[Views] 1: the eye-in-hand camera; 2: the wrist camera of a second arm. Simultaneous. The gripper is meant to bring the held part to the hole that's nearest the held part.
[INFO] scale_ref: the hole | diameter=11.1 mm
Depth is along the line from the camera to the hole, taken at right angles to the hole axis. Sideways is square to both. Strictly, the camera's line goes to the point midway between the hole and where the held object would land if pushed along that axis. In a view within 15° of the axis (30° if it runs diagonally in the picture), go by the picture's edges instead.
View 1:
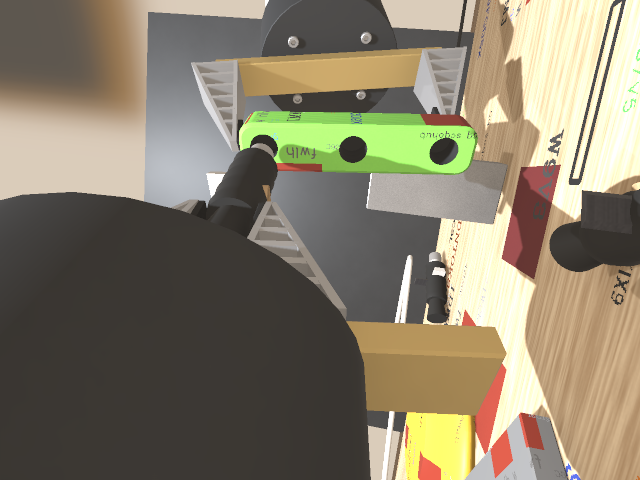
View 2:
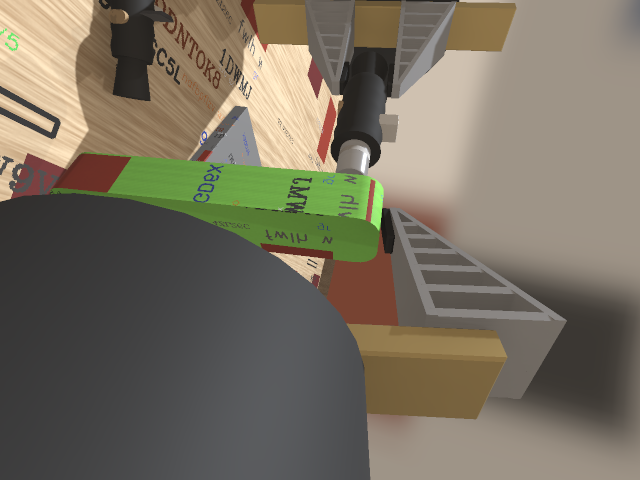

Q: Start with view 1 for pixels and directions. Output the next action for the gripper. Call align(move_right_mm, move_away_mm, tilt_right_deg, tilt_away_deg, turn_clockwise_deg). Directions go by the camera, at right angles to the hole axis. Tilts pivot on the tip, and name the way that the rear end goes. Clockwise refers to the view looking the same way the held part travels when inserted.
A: align(-0.2, -0.3, 0, 0, 0)
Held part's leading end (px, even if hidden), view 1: (261, 155)
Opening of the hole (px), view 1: (264, 147)
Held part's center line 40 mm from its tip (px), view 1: (237, 209)
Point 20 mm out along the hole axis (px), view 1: (254, 169)
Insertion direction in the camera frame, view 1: [0.05, -0.59, 0.81]
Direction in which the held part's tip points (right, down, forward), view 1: [0.05, -0.59, 0.81]
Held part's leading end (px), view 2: (350, 179)
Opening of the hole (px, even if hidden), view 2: (347, 194)
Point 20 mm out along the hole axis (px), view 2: (355, 148)
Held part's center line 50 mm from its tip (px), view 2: (366, 85)
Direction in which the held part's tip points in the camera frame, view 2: [-0.17, 0.81, -0.56]
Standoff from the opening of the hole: 6.2 mm
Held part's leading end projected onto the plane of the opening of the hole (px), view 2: (347, 195)
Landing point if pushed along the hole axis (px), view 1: (264, 148)
